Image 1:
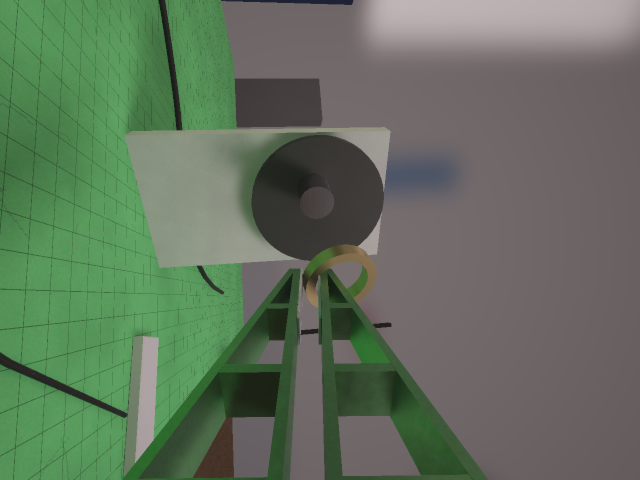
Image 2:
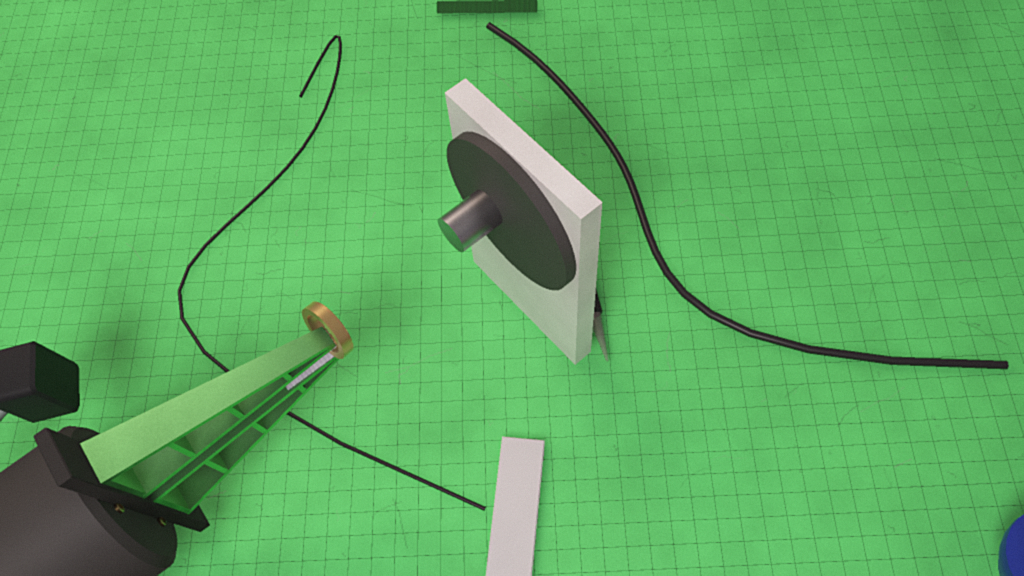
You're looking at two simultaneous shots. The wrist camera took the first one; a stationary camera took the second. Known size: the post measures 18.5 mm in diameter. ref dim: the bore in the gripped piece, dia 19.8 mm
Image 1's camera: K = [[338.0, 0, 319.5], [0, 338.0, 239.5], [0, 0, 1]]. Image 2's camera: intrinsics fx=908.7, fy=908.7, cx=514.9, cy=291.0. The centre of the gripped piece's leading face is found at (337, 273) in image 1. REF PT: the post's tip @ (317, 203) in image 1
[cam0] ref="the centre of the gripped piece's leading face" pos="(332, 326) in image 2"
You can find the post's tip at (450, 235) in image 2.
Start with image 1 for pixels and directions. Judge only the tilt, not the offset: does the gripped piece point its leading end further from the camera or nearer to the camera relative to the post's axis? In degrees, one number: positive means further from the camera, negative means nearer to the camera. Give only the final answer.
-9
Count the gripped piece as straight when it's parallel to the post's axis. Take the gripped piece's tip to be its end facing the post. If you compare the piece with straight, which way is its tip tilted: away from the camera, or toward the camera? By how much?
Toward the camera, 9 degrees
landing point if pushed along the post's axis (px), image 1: (315, 204)
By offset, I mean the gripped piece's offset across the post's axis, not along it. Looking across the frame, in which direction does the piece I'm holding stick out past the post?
To the left.
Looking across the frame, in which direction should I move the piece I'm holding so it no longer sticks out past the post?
To the right.
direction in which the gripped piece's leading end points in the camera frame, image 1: [-0.29, -0.56, 0.77]
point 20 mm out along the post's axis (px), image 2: (414, 262)
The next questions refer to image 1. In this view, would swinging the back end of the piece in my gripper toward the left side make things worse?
No
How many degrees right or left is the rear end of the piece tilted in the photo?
7° right.
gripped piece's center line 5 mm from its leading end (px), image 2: (323, 333)
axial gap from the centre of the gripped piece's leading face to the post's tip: 65 mm
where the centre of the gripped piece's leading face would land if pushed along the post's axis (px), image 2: (451, 237)
